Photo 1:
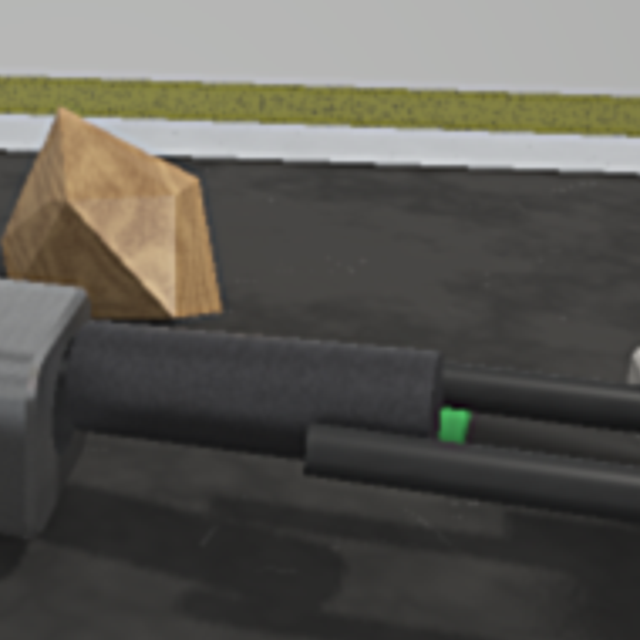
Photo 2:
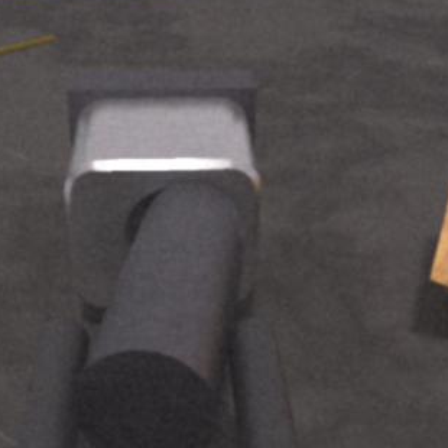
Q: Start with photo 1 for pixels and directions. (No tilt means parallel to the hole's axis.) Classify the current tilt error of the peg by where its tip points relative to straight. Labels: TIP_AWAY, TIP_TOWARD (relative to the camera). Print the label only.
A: TIP_AWAY

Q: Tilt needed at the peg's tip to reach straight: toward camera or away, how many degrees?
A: Toward, 10°

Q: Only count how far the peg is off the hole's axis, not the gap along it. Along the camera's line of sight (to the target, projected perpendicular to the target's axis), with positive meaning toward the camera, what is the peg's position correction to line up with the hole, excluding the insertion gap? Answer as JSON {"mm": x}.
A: {"mm": 2.1}

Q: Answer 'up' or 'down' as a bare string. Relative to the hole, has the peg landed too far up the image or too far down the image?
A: up

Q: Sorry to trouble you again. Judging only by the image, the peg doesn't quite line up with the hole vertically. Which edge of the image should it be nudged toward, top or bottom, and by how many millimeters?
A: Bottom, 4.5 mm
